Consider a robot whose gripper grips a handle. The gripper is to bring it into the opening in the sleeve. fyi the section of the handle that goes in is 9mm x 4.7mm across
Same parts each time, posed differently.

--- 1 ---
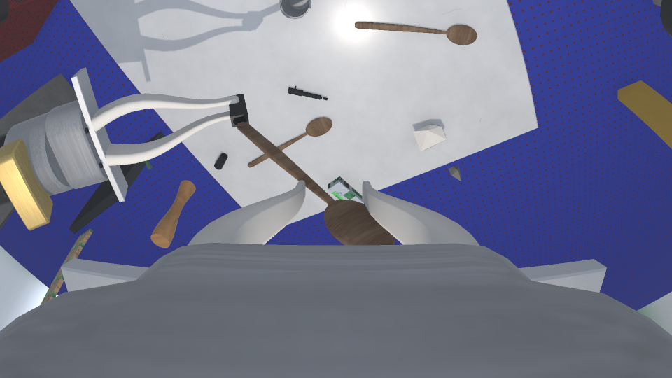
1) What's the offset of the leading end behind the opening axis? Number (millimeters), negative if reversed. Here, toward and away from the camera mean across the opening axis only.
+1.6

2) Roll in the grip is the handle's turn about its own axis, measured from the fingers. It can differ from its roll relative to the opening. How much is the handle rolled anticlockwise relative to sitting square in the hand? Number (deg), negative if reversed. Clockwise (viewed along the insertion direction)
0

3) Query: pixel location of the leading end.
[240, 124]

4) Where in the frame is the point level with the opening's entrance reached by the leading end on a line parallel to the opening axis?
[240, 122]

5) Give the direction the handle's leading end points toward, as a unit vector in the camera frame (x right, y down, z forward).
[-0.62, -0.49, 0.62]

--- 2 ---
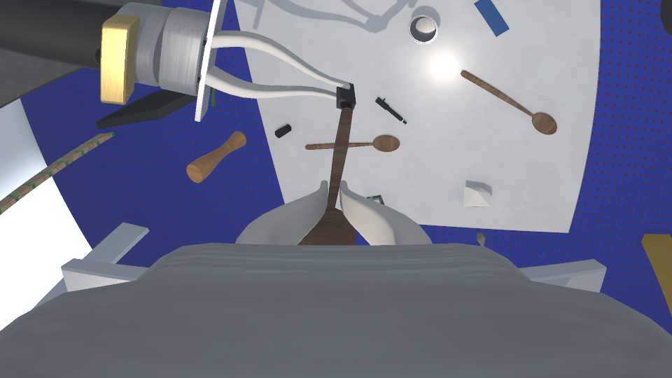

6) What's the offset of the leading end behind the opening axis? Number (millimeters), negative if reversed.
-1.5

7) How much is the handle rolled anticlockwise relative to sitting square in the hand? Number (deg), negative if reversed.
0

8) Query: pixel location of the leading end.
[347, 109]

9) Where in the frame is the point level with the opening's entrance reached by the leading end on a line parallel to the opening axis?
[346, 103]

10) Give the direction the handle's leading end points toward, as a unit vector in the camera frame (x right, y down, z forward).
[0.10, -0.63, 0.77]

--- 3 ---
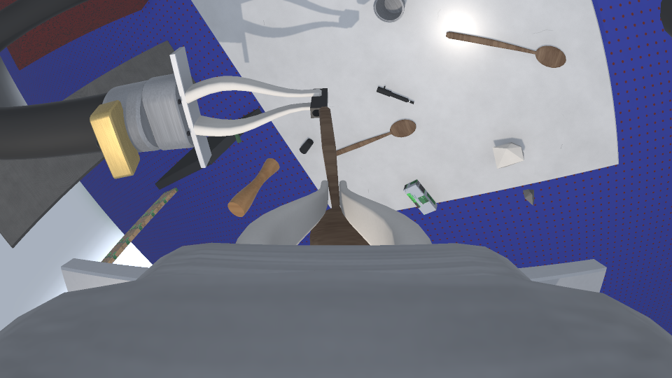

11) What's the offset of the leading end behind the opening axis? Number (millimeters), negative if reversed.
-10.7

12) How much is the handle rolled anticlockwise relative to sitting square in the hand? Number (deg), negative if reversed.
0

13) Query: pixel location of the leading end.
[324, 108]

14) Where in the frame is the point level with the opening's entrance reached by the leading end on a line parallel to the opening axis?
[324, 101]

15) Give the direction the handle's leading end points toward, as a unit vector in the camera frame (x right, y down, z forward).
[-0.08, -0.64, 0.76]

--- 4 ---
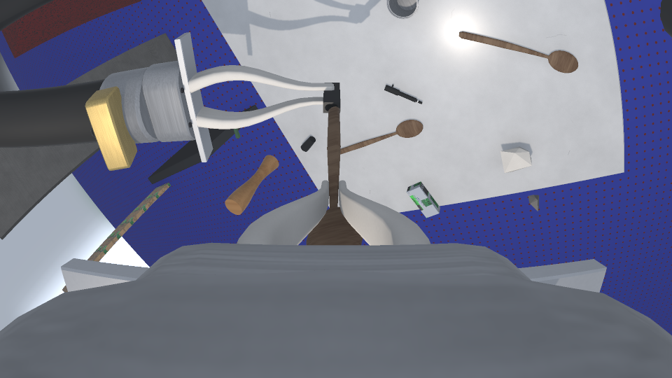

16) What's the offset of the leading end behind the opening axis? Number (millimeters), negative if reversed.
+0.5

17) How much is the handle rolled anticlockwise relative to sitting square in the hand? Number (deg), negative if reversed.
+19

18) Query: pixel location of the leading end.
[334, 108]

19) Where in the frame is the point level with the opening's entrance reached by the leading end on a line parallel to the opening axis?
[334, 108]

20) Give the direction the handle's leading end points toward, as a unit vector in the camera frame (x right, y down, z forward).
[0.00, -0.64, 0.77]

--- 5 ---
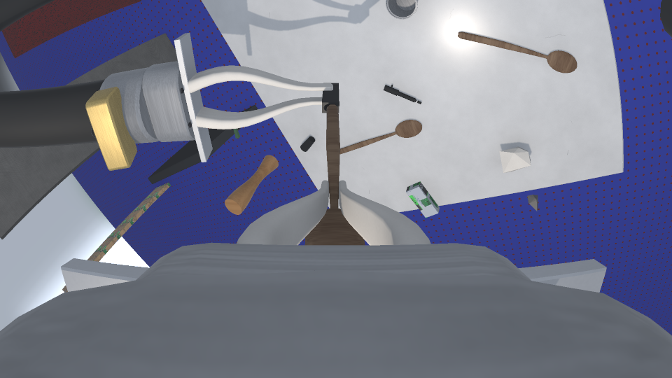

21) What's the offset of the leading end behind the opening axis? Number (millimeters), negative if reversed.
-2.1

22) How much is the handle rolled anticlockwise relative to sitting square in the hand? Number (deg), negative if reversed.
0

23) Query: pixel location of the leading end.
[332, 106]

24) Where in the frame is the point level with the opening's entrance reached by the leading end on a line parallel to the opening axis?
[332, 105]

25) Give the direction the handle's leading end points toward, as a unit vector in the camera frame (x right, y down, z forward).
[-0.02, -0.66, 0.75]

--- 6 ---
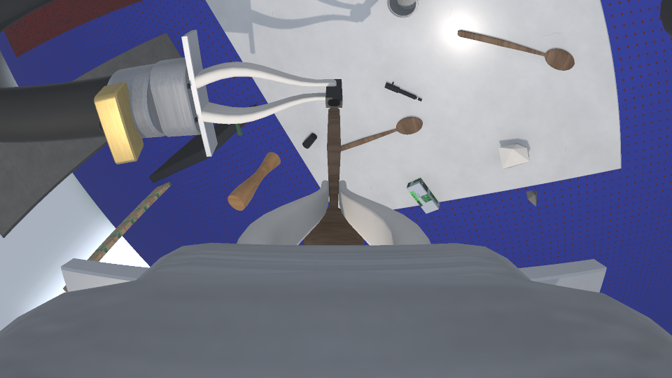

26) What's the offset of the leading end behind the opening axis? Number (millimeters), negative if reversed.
0.0

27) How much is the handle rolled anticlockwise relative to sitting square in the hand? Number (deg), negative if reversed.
0

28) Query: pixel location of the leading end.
[334, 108]

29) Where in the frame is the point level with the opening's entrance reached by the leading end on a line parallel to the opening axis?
[334, 102]

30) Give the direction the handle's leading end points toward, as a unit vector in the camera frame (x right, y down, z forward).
[0.00, -0.64, 0.77]

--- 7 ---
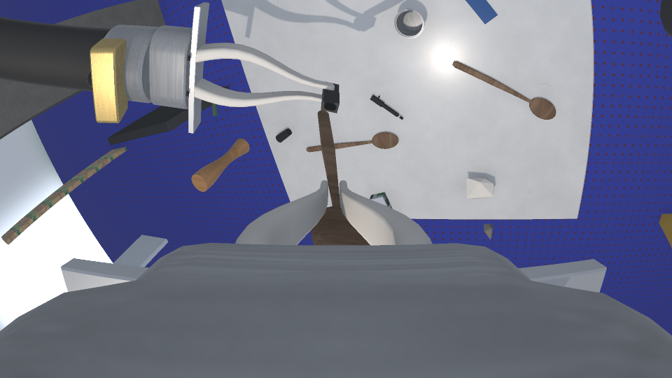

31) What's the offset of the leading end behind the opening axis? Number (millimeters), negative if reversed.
-1.2

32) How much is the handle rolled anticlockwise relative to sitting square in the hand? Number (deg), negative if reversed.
-15

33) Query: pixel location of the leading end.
[322, 111]

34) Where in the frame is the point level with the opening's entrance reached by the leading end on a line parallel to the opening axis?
[323, 105]

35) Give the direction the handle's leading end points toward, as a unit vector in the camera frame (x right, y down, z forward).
[-0.09, -0.61, 0.78]

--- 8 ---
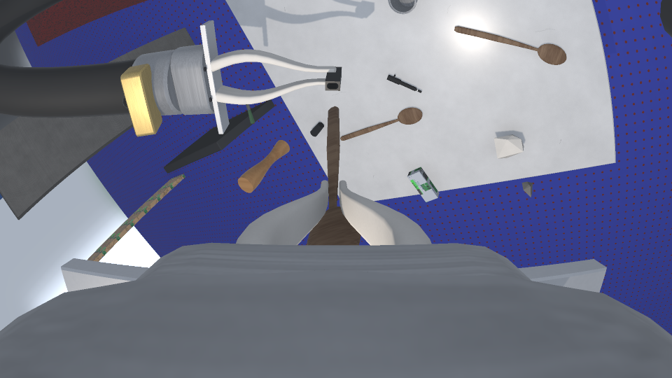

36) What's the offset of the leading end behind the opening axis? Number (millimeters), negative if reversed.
-1.1

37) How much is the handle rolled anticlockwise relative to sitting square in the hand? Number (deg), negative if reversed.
+25

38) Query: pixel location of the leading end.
[333, 108]

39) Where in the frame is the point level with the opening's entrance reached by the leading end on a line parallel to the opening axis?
[336, 85]

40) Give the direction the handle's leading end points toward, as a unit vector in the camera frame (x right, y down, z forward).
[0.00, -0.64, 0.77]
